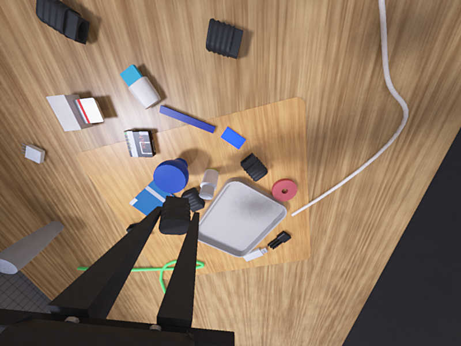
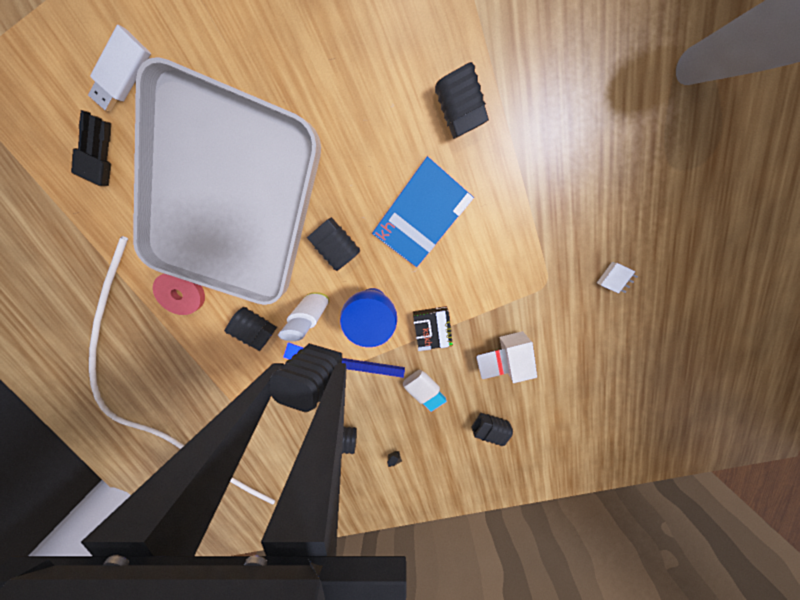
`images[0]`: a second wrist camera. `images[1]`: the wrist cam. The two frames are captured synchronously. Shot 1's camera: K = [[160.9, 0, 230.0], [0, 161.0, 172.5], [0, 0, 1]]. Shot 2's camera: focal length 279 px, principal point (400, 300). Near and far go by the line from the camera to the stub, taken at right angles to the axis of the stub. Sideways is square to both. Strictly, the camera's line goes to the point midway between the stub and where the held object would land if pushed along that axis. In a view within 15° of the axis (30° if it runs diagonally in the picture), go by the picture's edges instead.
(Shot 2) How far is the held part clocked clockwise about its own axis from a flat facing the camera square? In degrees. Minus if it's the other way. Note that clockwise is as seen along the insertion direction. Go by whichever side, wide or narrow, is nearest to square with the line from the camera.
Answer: -32.1

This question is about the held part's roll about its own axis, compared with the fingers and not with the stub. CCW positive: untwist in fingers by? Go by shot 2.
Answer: +8.6°

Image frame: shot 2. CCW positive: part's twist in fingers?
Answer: -8.6°

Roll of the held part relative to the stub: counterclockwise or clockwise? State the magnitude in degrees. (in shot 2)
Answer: clockwise, 6.1°
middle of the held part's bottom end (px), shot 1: (176, 202)
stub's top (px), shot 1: (205, 197)
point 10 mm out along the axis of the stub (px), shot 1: (204, 202)
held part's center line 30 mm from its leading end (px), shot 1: (175, 223)
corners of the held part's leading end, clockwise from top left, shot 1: (166, 195), (189, 198), (186, 208), (163, 206)
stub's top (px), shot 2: (290, 337)
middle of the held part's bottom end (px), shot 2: (325, 357)
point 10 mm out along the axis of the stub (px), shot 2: (284, 345)
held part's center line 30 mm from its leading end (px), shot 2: (296, 388)
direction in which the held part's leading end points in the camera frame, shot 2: [0.26, -0.35, 0.90]
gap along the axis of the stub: 20.7 mm
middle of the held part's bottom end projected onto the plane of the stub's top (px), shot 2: (332, 340)
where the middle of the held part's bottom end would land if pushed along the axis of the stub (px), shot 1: (182, 191)
